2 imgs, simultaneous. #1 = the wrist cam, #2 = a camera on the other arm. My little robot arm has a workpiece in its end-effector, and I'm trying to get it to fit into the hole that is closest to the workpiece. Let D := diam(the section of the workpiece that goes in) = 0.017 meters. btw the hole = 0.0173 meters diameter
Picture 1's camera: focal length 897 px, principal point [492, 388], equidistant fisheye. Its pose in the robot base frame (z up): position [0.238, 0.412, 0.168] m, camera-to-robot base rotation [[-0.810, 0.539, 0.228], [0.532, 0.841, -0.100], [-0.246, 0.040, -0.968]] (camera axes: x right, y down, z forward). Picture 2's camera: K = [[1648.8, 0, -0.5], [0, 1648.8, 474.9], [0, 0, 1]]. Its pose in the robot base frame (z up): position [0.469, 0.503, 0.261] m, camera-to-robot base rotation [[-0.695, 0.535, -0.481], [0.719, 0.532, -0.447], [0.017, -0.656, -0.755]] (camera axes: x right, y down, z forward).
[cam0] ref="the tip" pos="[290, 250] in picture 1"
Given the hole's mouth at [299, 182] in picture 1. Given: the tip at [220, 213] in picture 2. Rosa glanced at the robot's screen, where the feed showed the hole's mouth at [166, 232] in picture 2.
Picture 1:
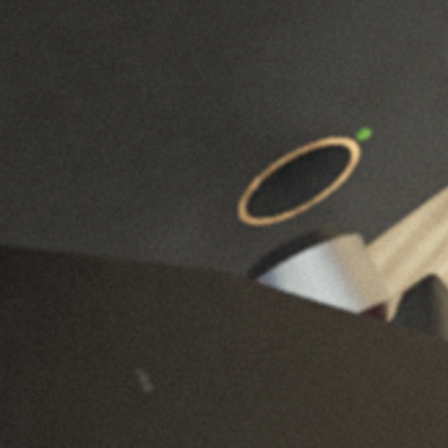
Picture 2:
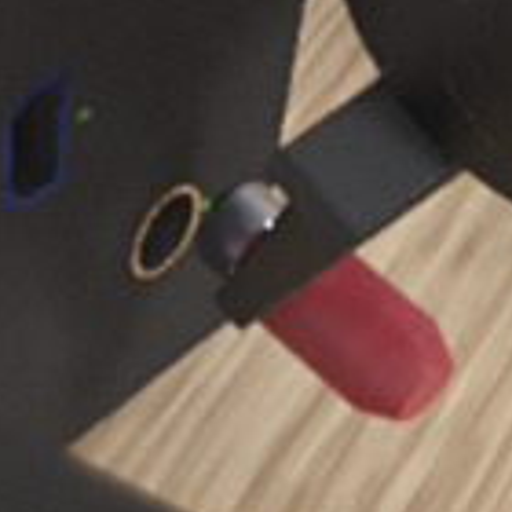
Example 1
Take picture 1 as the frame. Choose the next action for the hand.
Tilt the workpiece's back end 4° to the right and 9° nearer to the camera, pivoting on its tip. Shift the workpiece 5.6 mm to the right and 11.8 mm further from the camera. Then push it straight in.
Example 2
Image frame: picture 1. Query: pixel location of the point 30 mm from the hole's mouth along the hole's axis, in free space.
[408, 360]
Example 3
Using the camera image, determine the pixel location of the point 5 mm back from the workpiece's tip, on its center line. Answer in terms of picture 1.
[308, 286]
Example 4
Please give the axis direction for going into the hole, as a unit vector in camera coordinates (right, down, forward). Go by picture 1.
[-0.53, -0.84, 0.10]
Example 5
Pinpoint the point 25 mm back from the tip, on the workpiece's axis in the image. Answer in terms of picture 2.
[318, 299]
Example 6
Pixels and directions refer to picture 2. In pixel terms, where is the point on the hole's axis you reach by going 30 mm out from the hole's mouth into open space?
[292, 308]
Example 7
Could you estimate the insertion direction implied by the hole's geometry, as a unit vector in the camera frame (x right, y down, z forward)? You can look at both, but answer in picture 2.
[-0.72, -0.53, 0.45]
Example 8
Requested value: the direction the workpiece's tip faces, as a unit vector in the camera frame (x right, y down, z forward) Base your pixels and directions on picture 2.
[-0.63, -0.66, 0.40]
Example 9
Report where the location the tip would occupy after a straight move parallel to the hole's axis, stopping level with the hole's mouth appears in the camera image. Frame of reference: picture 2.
[167, 181]
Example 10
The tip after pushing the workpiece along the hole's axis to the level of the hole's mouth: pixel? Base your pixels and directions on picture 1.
[245, 172]
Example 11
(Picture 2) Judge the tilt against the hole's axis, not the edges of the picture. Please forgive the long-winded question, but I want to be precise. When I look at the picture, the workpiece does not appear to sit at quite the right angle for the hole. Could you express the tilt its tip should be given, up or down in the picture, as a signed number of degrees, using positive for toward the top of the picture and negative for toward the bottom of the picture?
-9°
